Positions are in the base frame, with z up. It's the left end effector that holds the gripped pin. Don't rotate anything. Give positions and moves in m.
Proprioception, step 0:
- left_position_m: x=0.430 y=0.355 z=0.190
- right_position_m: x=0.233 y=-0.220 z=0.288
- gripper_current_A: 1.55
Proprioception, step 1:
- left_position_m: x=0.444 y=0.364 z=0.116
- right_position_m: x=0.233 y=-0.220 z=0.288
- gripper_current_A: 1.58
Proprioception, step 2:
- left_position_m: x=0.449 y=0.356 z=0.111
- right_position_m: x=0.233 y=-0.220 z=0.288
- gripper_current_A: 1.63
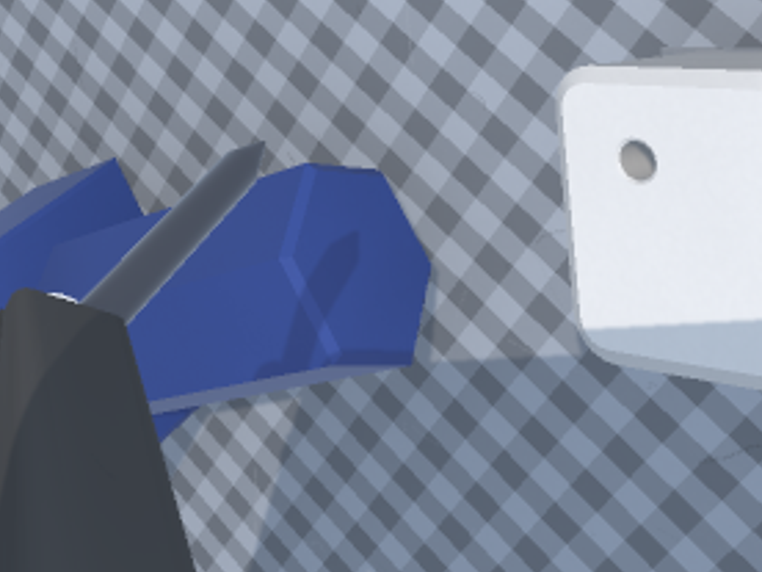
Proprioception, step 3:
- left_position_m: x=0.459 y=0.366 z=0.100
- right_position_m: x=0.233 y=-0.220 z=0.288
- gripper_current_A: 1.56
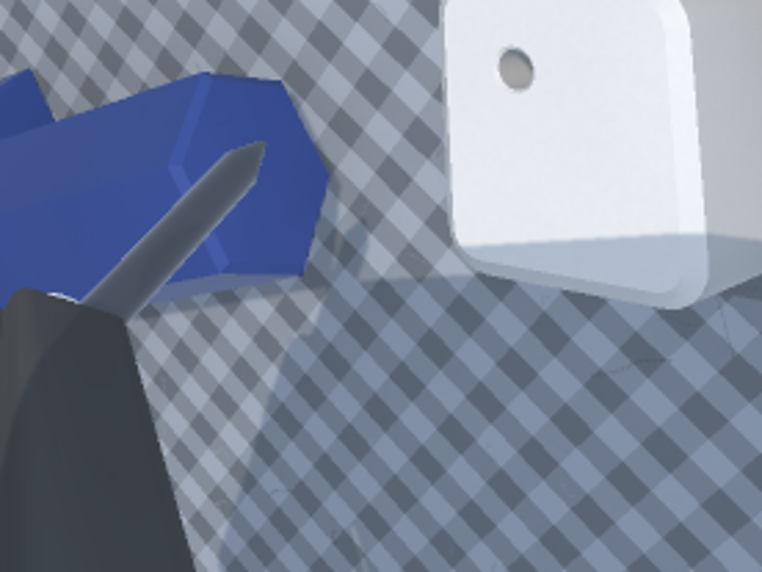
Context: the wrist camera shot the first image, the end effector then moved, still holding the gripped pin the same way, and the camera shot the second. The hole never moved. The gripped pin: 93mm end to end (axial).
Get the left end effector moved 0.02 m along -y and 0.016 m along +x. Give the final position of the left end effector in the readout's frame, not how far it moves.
x=0.475 y=0.346 z=0.100

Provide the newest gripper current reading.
1.56 A
